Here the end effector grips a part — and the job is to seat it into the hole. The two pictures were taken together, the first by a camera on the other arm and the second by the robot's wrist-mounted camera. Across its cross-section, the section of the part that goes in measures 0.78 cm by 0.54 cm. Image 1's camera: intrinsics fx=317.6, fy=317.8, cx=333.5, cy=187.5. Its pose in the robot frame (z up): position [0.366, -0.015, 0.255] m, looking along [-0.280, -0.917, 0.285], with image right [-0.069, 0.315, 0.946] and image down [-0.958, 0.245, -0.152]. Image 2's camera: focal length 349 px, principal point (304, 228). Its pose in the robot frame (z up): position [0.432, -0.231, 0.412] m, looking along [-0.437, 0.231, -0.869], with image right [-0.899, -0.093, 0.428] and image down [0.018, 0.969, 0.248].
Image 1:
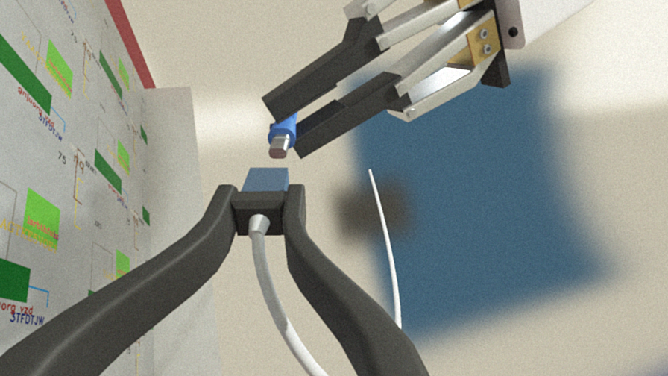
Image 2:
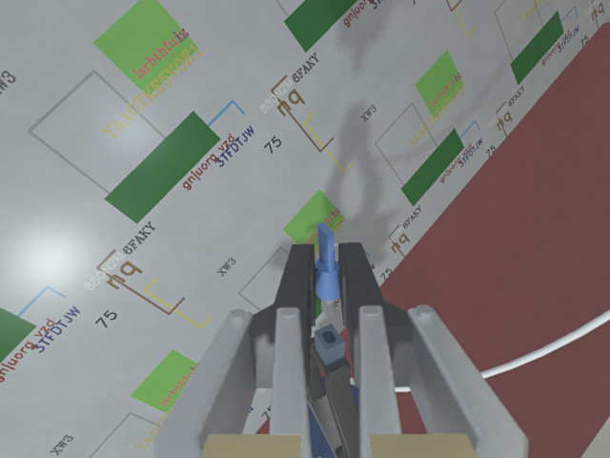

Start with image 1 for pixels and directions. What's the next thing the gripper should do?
It's lined up and straight, so slide it straight in.
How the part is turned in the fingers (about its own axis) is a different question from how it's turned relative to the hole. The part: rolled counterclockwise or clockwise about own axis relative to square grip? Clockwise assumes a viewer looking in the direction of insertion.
counterclockwise
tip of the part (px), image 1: (277, 153)
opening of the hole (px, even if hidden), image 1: (270, 180)
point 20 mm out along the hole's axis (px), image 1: (277, 155)
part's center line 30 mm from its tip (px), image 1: (284, 125)
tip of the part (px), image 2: (328, 310)
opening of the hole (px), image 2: (329, 336)
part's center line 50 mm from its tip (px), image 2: (325, 233)
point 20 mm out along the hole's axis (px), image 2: (328, 312)
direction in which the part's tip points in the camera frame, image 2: [0.06, 0.80, 0.60]
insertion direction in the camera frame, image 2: [0.06, 0.80, 0.60]
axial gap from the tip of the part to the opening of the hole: 21.3 mm
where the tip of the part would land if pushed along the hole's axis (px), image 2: (329, 336)
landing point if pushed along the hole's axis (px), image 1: (270, 180)
